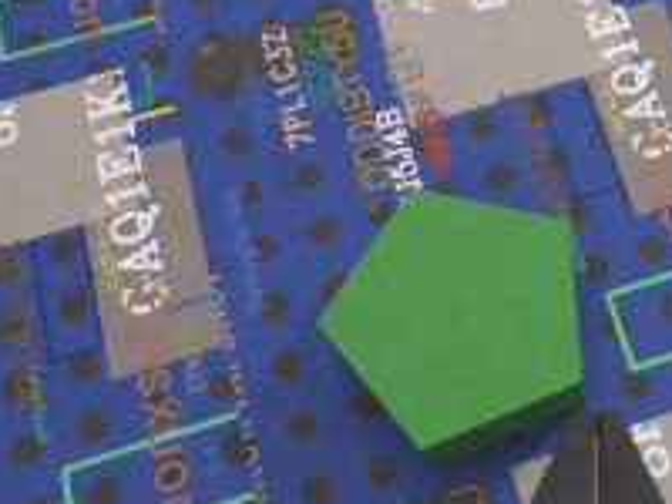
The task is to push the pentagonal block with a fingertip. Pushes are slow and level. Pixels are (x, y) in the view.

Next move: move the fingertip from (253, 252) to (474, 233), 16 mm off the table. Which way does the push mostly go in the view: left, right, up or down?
right

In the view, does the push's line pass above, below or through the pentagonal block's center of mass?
Above it

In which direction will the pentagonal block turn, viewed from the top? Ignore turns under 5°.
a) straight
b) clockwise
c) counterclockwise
b
